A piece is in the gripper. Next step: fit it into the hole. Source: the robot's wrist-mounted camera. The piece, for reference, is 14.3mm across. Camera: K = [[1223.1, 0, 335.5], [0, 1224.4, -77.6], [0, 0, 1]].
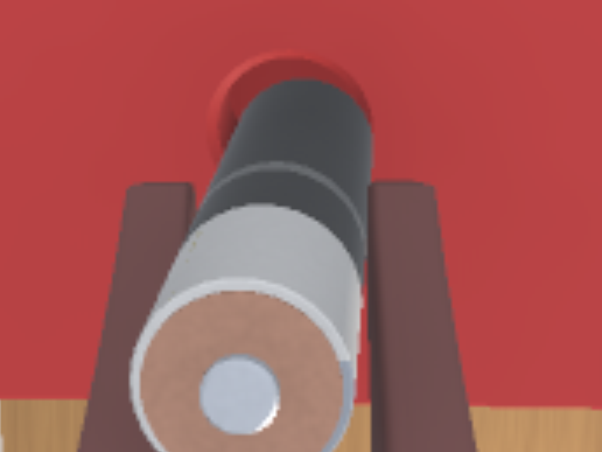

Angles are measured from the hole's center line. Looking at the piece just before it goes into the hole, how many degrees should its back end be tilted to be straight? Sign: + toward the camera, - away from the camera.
-3°

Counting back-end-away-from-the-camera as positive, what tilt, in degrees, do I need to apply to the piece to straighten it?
3 degrees

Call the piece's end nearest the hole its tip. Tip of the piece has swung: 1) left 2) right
2

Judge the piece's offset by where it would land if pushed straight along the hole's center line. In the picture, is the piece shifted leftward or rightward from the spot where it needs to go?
It's shifted rightward.

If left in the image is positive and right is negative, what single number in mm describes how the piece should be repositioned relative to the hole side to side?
+1.7 mm

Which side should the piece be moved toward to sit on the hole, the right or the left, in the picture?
left
